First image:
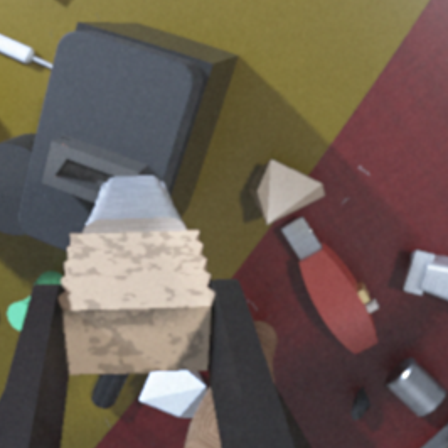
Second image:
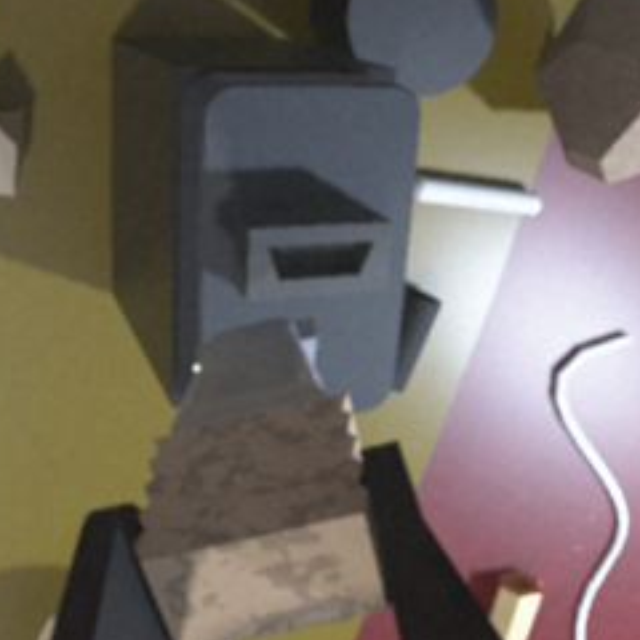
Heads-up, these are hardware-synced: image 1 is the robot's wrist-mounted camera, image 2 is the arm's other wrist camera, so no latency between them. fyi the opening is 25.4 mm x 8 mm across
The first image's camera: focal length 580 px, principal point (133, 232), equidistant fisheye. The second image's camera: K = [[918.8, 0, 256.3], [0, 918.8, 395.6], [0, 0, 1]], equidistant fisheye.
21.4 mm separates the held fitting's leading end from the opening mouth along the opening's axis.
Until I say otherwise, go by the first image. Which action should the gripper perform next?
Tilt the held fitting's tail end 17° to the left and 6° toward the top of the picture, pivoting on its tip. Roll it 17° clockwise, as seen from its tail end. Shift the held fitting 23.0 mm to the left and 2.6 mm toward the bottom of the picture. Then push it straight in.
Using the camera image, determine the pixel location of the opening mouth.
(88, 177)
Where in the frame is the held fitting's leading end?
(133, 191)
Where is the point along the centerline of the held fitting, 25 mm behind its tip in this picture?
(134, 226)
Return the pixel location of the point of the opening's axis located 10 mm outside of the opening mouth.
(78, 184)
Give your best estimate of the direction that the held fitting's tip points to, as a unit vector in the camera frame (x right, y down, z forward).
[-0.01, -0.44, 0.90]
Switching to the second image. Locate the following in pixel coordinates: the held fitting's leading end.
(259, 345)
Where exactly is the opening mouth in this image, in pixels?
(321, 261)
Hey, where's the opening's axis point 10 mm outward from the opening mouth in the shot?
(339, 276)
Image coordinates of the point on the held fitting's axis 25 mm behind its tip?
(260, 402)
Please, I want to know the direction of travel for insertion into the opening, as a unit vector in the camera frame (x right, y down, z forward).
[-0.32, -0.44, 0.84]
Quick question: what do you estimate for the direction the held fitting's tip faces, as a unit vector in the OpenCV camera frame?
[-0.01, -0.44, 0.90]
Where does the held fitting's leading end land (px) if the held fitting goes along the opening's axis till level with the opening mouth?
(227, 306)
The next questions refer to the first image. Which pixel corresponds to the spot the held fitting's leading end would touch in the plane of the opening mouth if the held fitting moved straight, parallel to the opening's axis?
(151, 175)
